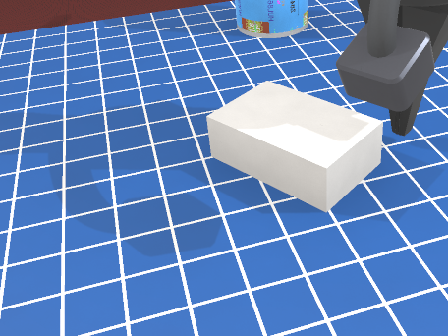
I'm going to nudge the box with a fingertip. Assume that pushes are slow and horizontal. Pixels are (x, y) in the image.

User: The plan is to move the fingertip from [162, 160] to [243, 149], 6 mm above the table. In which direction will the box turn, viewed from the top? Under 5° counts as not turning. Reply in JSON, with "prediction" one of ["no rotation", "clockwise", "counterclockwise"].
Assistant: {"prediction": "clockwise"}
